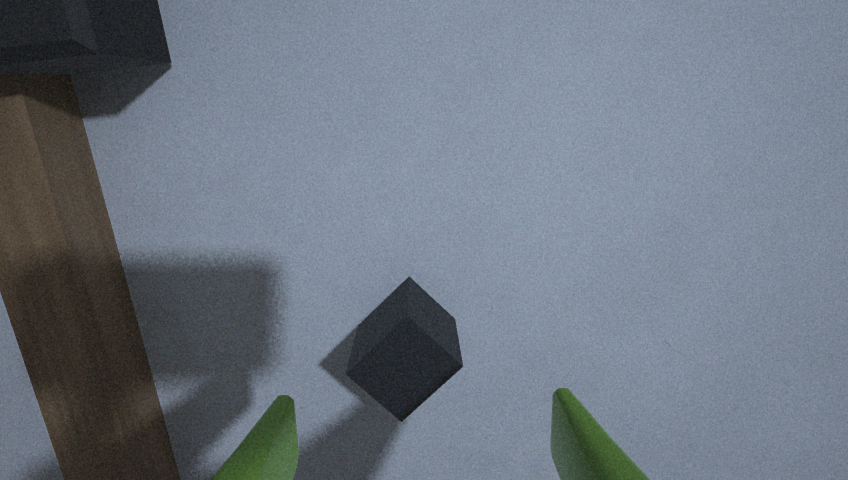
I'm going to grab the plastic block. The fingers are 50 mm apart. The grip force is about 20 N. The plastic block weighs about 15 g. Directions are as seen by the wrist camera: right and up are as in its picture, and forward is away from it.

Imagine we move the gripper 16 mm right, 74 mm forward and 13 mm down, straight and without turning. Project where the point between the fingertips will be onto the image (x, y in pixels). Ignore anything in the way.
[473, 385]

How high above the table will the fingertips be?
4 mm

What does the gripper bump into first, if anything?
The plastic block

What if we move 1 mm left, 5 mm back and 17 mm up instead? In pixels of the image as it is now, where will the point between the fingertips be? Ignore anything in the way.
[419, 341]

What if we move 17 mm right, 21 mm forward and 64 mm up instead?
[496, 120]
